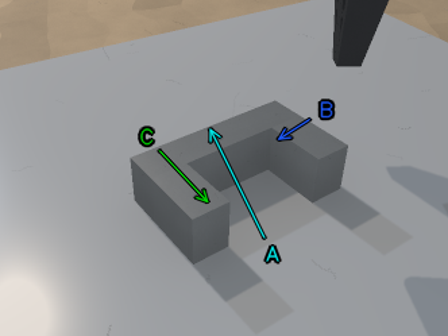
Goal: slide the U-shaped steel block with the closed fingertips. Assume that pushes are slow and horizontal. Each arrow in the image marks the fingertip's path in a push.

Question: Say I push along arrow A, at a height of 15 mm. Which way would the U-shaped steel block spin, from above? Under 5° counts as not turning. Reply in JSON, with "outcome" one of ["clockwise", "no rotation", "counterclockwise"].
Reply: {"outcome": "clockwise"}
